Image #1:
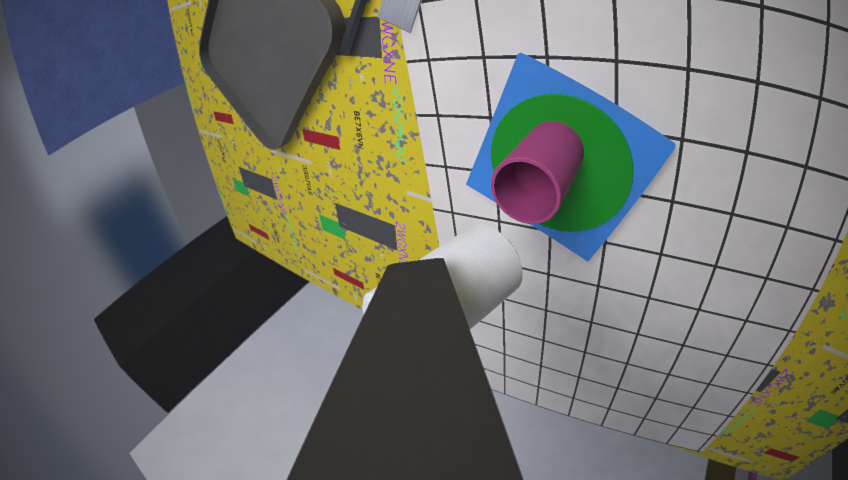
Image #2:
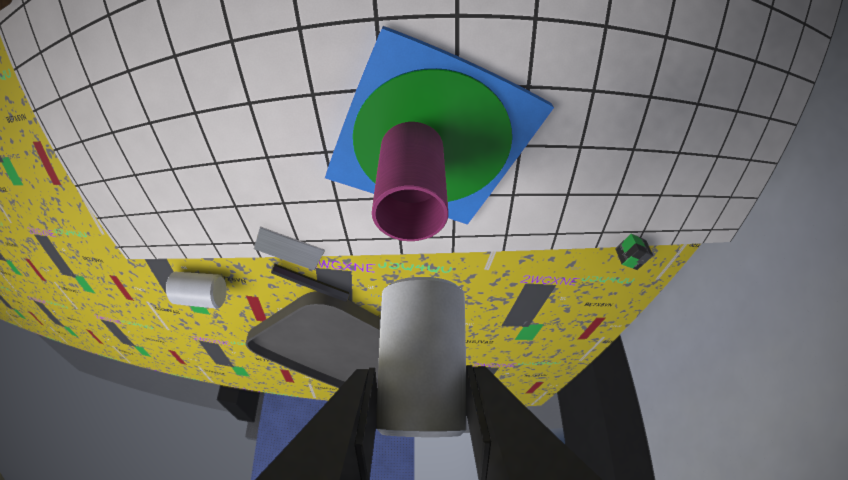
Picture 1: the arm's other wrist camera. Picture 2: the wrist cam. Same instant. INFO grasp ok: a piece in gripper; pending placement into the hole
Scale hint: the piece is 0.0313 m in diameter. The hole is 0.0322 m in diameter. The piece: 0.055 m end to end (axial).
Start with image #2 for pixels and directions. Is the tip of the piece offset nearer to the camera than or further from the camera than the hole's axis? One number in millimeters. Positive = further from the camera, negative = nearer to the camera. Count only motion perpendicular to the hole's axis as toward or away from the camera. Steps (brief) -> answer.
Image #2: tip at (423, 289), hole at (409, 215)
Image #1: tip at (494, 257), hole at (524, 192)
Let g be the gap along the axis, d the offset away from image #2's camera, and s the offset to the right in image #2
s ≈ 6.0 mm
In image #2 it looks 28.0 mm out along the axis: 0.69 g + 0.72 d - 0.02 s = 28.0
In image #1 it looks 5.6 mm across the axis (right is positive): -0.87 d + 0.49 s = 5.6
Solving: g = 43.9 mm, d = -3.1 mm
Final answer: -3.1
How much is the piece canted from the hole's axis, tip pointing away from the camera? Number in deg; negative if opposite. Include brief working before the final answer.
If it were straight, the piece would be seen about 55° from end-on
It's seen about 70° from end-on
Its back end leans 70 - 55 = 15° further from the camera, so its tip points nearer to the camera
Final answer: -15
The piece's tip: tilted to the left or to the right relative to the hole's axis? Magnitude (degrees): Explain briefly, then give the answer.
Tip at (423, 289)
50 mm back along its center line: (421, 423)
If it were straight, that would be at (424, 417)
The difference has a component of 2.5 px to the left
At about 3.02 px/mm, that's 2.5 / 3.02 = 0.8 mm
Its back end leans asin(0.8 / 50) = 1° that way, so its tip points to the right
Final answer: right, 1 degree
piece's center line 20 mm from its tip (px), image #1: (459, 283)
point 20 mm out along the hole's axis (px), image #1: (509, 213)
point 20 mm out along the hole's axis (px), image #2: (409, 248)
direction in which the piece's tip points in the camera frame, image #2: [0.02, -0.89, 0.46]
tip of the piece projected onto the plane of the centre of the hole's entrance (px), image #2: (422, 211)
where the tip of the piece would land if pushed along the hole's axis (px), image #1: (530, 204)
